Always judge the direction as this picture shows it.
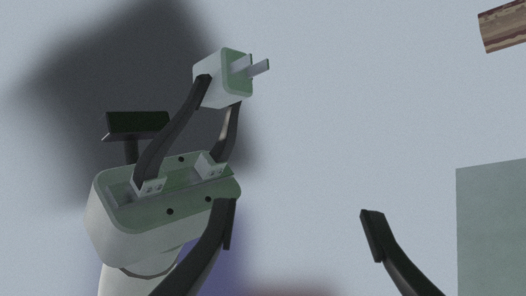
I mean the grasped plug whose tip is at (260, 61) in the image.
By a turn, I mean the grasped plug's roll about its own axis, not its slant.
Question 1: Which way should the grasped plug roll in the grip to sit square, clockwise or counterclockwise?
Counterclockwise
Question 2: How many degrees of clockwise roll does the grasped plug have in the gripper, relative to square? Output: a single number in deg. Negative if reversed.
12.3
